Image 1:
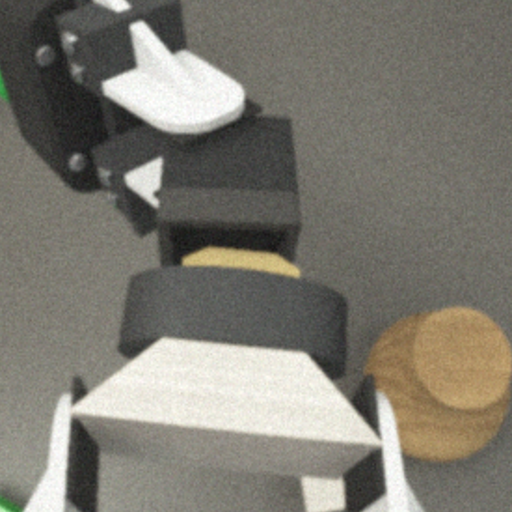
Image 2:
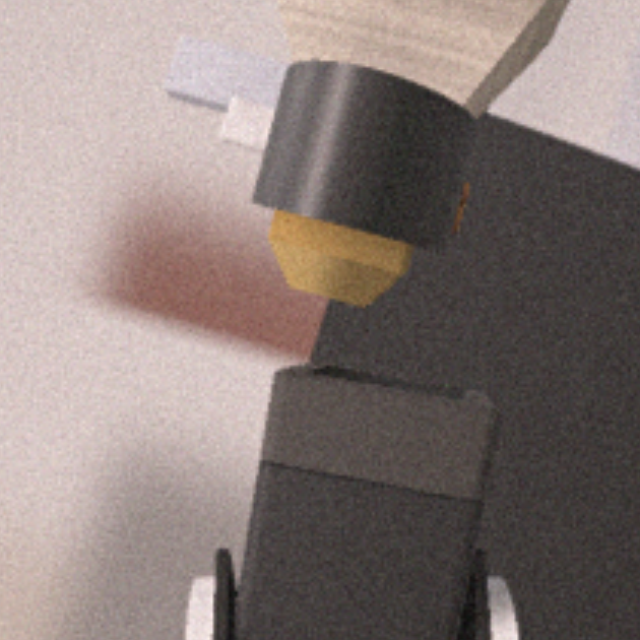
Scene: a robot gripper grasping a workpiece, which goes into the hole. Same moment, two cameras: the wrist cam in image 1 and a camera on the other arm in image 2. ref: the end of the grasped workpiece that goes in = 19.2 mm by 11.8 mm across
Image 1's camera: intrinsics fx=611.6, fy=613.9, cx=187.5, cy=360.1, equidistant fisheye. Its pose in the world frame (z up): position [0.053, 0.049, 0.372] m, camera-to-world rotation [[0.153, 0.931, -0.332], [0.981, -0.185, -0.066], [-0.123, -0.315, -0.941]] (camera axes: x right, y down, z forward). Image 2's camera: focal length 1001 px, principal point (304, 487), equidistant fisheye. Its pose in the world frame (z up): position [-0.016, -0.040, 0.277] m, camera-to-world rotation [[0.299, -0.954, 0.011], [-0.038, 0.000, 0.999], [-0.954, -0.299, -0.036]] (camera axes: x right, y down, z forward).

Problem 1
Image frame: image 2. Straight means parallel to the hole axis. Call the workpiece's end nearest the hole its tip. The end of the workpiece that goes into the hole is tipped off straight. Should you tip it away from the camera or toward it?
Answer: toward
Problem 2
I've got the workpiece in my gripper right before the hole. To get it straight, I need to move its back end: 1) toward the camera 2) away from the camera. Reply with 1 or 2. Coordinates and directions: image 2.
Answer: 2
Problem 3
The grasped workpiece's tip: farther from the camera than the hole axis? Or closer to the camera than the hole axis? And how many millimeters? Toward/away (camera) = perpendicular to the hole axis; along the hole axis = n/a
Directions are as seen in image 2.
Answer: Farther, 2.7 mm
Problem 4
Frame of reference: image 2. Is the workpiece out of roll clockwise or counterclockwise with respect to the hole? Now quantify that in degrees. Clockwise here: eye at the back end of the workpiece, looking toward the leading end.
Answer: 0°
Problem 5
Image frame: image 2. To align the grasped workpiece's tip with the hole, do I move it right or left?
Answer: Right
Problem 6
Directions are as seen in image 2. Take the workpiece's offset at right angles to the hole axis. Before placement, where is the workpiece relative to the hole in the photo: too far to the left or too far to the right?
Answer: It's too far to the left.
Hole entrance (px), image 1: (227, 252)
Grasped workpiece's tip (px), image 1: (241, 260)
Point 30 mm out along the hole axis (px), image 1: (225, 397)
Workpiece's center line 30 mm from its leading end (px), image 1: (225, 427)
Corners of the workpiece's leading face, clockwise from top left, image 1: (209, 247), (275, 254), (271, 273), (208, 267)
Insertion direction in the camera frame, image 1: [0.04, -0.90, 0.44]
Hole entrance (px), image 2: (393, 381)
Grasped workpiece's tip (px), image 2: (333, 294)
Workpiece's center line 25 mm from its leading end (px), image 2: (401, 46)
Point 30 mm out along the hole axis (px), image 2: (447, 72)
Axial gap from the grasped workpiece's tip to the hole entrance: 7.1 mm
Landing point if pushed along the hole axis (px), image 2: (321, 367)
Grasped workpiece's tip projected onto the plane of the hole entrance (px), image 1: (241, 229)
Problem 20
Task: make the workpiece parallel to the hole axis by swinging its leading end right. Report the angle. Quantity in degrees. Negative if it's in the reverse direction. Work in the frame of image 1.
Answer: -5
